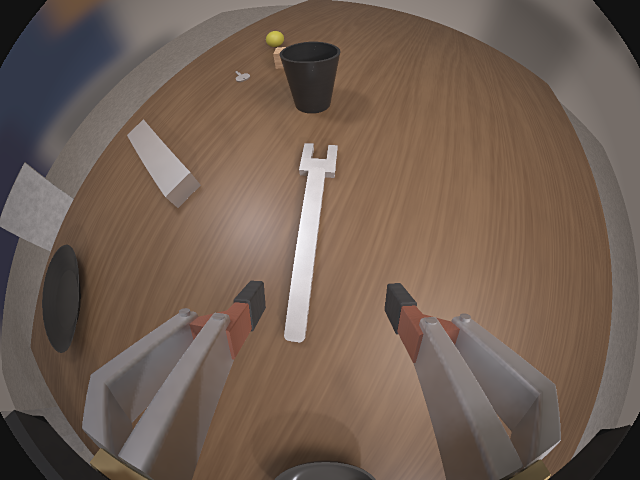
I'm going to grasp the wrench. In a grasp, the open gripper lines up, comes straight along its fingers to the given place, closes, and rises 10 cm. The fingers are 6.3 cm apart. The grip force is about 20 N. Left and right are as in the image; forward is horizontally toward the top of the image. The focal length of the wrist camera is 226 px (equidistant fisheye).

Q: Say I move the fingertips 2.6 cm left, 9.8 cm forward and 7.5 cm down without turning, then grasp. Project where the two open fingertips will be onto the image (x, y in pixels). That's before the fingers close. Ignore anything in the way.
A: [266, 201] and [329, 201]

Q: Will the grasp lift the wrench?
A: No.

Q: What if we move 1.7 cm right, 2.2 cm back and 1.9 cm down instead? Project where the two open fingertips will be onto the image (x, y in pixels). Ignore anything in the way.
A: [299, 335] and [404, 333]

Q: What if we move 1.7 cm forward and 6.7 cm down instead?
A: [286, 282] and [363, 284]

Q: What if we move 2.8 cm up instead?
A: [247, 288] and [403, 291]

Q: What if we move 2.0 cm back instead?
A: [263, 333] and [386, 335]
